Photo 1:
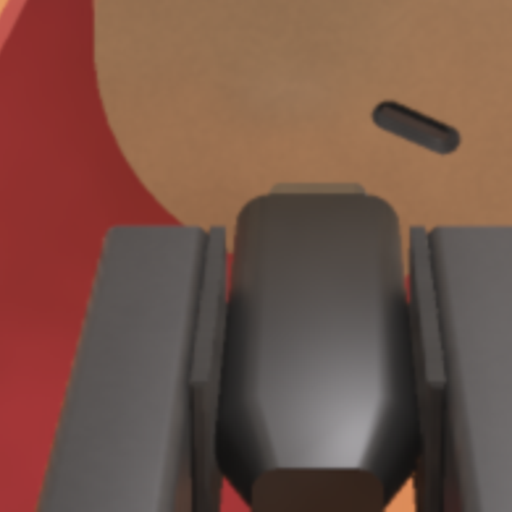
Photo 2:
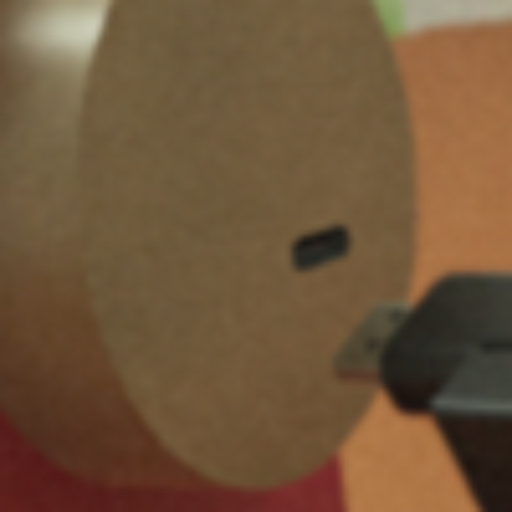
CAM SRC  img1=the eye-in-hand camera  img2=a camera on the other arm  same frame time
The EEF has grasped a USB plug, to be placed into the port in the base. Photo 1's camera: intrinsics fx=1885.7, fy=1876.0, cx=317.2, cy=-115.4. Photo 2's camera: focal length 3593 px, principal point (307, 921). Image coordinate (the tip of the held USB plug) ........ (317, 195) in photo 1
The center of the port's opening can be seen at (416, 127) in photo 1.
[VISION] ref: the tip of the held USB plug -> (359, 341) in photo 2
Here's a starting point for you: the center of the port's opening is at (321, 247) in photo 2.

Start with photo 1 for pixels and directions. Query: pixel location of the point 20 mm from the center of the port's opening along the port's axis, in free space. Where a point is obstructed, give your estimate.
(459, 235)
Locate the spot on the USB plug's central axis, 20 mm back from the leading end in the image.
(317, 306)
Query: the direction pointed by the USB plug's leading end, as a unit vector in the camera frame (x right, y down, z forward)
[0.00, -0.25, 0.97]
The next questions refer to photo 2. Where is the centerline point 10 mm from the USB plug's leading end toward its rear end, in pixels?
(454, 344)
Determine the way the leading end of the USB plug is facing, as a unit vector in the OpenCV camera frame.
[-0.74, -0.13, 0.66]
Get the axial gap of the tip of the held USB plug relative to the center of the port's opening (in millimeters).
8.0
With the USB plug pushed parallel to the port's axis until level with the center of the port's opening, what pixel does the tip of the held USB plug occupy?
(278, 342)
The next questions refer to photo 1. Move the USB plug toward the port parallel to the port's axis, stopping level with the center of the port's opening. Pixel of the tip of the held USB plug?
(306, 153)
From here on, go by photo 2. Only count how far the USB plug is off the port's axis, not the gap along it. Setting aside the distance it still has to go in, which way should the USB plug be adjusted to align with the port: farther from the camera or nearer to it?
Farther
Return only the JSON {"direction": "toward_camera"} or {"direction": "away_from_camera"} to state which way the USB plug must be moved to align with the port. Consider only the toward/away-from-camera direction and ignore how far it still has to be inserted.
{"direction": "away_from_camera"}
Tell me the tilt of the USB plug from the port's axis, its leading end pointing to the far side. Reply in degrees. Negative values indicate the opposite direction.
7
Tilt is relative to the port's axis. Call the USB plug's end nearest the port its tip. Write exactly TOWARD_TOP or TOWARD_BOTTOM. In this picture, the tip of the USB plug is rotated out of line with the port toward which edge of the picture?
TOWARD_TOP
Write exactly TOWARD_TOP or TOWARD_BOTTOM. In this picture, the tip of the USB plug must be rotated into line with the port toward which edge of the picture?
TOWARD_BOTTOM
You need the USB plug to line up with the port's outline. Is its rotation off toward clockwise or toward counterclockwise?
It's off toward counterclockwise.
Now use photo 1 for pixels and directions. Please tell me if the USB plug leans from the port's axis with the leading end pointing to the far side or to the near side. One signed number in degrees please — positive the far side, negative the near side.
5
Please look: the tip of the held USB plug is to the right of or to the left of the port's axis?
Left
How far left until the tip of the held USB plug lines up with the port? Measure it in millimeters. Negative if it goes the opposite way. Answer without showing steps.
-9.9
